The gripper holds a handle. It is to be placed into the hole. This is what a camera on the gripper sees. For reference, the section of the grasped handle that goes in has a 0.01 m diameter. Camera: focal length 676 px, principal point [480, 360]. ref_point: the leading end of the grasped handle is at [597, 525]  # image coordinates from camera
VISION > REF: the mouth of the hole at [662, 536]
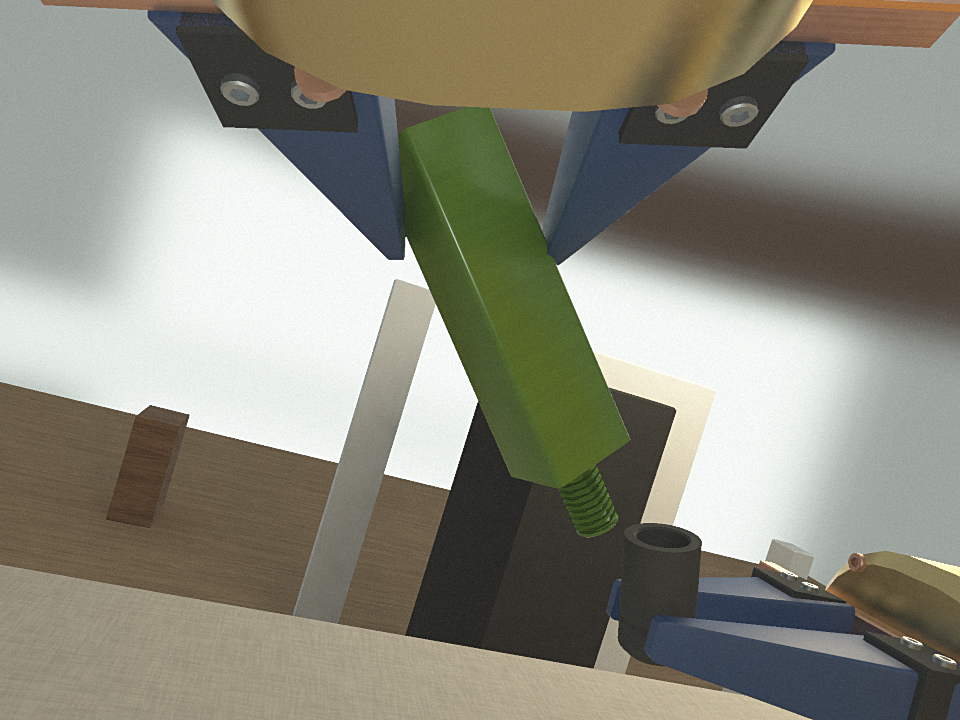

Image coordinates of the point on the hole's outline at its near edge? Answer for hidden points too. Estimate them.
[663, 546]
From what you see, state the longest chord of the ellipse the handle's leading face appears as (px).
44
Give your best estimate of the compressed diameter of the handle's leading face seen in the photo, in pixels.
20
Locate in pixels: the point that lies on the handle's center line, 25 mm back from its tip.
[554, 424]
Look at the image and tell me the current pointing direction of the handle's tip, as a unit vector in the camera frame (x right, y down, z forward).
[0.40, 0.90, 0.18]
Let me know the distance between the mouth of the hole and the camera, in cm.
15.8 cm
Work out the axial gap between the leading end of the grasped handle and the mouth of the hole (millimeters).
2.1
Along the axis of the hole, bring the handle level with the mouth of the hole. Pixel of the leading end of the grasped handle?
[597, 534]
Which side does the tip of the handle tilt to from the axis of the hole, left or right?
right
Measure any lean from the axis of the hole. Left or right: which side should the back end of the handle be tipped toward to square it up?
Right
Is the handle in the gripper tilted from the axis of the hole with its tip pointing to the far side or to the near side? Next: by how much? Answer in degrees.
10° to the far side
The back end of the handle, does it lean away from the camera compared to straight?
No
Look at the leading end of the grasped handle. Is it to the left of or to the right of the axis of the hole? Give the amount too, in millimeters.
13.9 mm left
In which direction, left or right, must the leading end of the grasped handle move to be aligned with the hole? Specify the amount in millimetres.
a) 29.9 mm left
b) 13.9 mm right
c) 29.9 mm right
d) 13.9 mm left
b
